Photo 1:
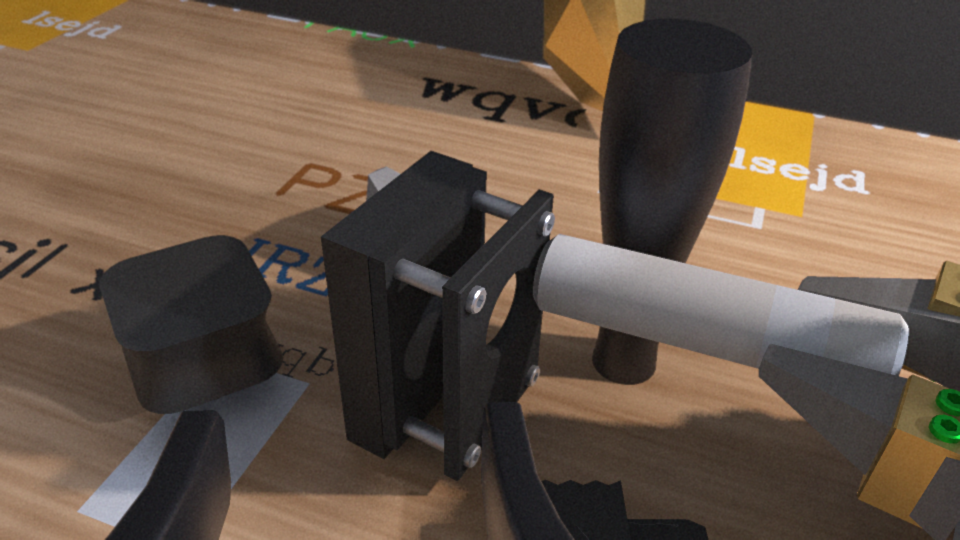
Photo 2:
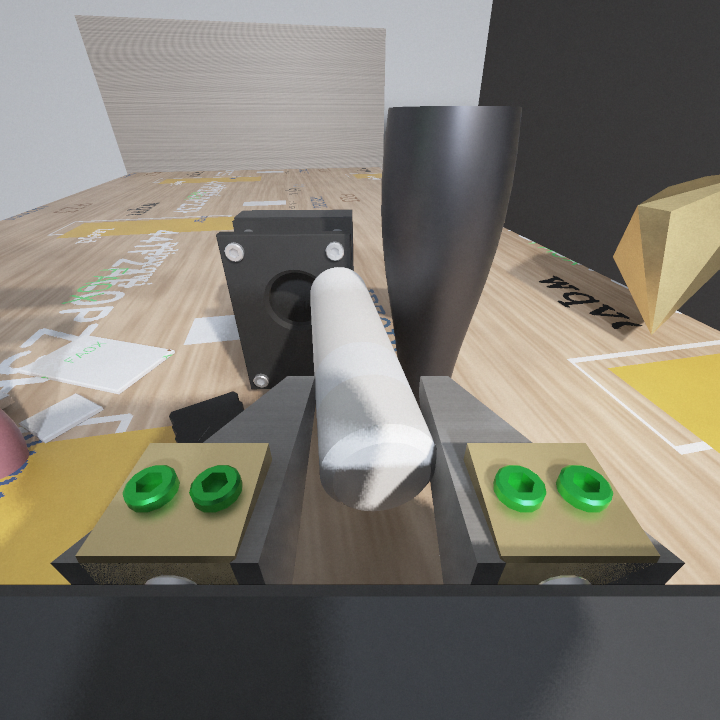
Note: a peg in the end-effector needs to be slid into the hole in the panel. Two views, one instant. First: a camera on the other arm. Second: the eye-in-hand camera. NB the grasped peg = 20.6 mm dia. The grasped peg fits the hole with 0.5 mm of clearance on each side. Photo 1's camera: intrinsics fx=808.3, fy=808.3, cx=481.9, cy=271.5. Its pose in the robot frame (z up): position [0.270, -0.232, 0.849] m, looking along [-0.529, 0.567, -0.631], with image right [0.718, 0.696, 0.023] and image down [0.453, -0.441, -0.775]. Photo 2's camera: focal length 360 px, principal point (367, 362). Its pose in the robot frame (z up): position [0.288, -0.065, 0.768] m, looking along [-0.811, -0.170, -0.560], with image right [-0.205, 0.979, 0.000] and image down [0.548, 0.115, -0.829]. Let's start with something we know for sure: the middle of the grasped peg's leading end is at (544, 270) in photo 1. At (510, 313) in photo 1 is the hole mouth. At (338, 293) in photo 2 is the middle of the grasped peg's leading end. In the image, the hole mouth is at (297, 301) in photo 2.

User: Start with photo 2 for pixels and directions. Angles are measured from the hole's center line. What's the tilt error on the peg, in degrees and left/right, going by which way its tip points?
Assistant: 6° left

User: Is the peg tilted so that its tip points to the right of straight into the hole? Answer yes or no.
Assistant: no

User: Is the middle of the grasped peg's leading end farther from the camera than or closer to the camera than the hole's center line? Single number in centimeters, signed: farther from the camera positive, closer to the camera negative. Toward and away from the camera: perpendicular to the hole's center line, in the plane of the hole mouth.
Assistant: -0.77

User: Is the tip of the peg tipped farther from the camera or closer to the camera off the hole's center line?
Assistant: Farther

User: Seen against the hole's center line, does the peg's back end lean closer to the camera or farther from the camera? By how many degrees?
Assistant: Closer, 4 degrees
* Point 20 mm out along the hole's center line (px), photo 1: (582, 342)
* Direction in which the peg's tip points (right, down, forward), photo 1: [-0.92, -0.24, 0.32]
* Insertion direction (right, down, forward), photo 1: [-0.86, -0.34, 0.38]
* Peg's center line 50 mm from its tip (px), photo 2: (355, 365)
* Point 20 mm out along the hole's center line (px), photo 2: (289, 327)
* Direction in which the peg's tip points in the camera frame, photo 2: [-0.15, -0.52, 0.84]
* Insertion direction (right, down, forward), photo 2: [-0.03, -0.56, 0.83]
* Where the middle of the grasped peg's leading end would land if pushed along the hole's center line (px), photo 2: (338, 292)
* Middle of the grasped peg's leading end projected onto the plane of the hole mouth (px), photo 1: (540, 269)

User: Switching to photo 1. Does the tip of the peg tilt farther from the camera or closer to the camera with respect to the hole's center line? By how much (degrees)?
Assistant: Closer, 4 degrees
